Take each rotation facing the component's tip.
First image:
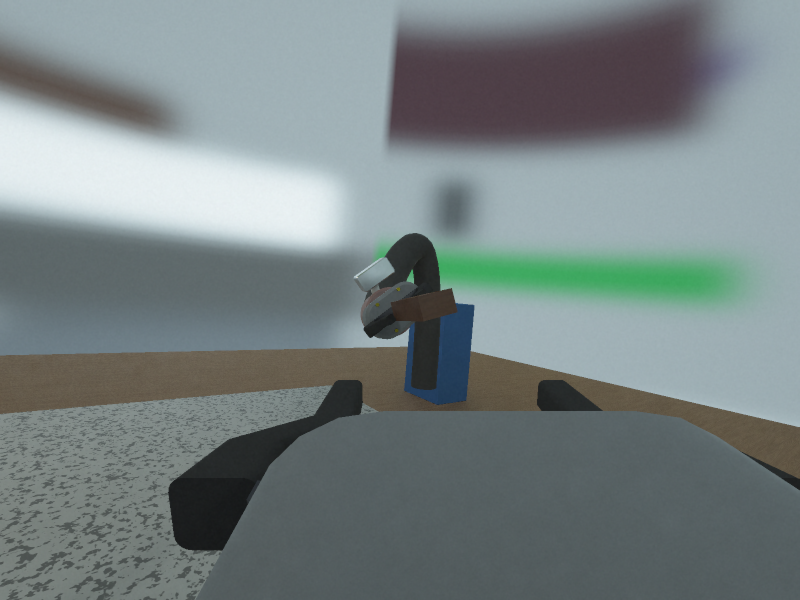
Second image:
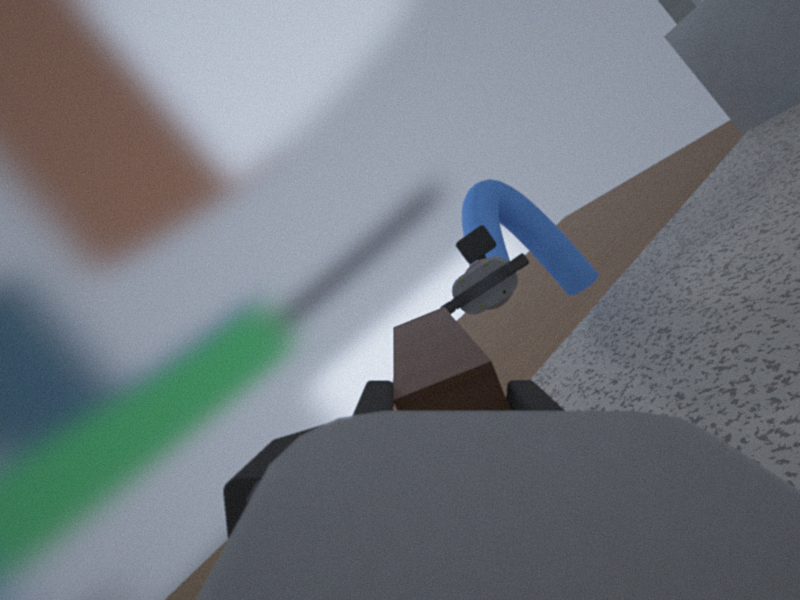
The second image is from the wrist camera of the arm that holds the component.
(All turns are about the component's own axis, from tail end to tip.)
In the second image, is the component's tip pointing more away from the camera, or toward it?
Away
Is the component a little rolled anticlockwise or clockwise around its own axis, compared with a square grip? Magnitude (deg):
Clockwise, 22°
